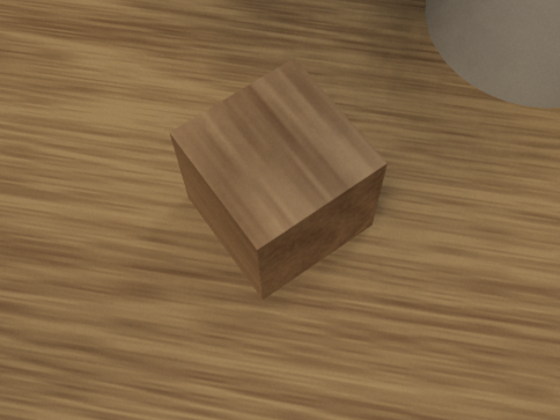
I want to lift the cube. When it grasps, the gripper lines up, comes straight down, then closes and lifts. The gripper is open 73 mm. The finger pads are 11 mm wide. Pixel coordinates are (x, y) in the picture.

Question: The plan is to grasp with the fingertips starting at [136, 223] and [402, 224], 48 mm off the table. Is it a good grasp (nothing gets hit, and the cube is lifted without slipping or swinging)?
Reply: No.
